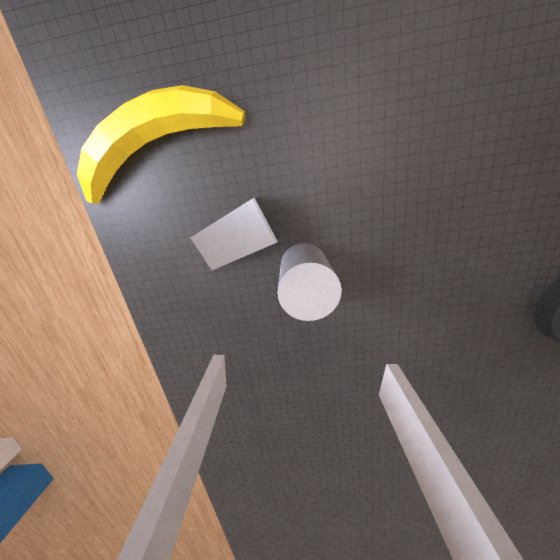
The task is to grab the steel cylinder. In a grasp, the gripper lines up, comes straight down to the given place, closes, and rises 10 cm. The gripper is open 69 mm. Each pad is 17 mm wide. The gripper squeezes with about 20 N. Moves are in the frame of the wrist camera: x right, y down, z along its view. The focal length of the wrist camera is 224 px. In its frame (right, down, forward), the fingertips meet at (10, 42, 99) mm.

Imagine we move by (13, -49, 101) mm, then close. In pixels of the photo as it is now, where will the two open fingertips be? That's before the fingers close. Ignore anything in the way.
(267, 270) and (344, 273)

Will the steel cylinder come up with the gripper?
Yes
